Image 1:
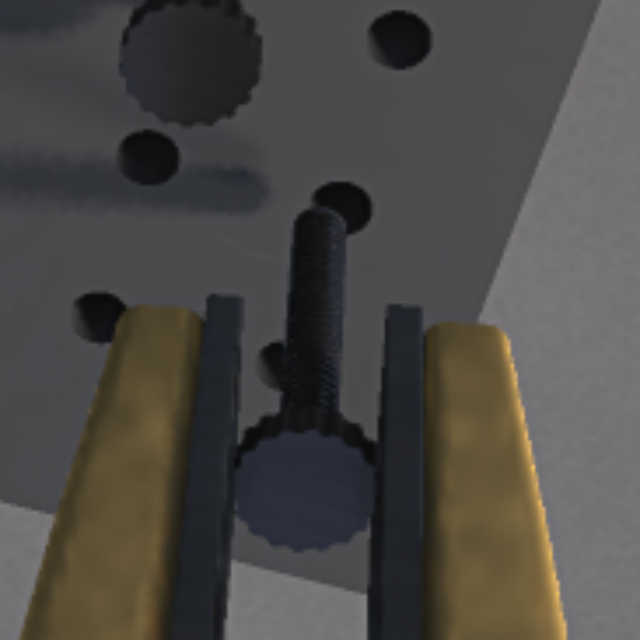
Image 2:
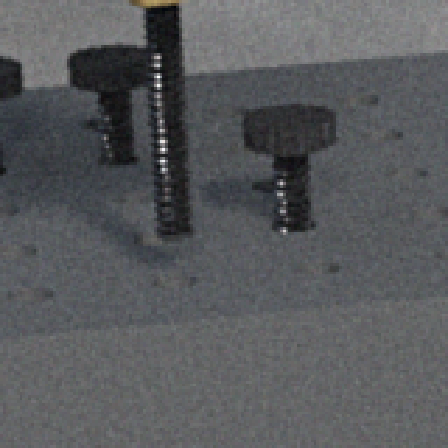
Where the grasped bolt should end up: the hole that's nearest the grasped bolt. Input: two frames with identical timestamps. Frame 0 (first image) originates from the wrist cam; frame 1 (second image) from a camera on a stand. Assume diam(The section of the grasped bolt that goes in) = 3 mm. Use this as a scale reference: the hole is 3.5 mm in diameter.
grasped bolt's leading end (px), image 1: x=319, y=228
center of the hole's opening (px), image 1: x=340, y=208
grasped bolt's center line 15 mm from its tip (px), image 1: x=310, y=385
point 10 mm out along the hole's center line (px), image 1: x=335, y=307
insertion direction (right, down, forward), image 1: [0.08, -0.54, 0.84]
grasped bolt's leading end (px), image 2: x=175, y=234
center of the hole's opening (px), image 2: x=174, y=281
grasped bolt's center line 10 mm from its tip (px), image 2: x=167, y=104
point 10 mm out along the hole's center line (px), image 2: x=166, y=152
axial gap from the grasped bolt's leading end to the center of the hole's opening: 3 mm
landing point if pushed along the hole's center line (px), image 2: x=177, y=276
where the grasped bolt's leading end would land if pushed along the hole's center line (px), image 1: x=321, y=197
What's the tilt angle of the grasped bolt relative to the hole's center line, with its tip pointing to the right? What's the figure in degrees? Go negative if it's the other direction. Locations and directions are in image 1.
0
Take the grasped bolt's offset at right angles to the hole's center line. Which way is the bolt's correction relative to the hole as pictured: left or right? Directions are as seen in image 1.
Right
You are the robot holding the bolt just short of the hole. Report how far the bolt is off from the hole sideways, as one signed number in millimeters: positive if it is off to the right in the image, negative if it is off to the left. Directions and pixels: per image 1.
-1 mm
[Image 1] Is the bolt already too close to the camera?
Yes
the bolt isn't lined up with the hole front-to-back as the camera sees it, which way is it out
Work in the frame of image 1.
forward, toward the camera
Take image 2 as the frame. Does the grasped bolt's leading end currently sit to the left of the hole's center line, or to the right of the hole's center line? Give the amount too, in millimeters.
0 mm
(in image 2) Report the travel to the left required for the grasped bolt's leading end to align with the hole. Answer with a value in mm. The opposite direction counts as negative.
0
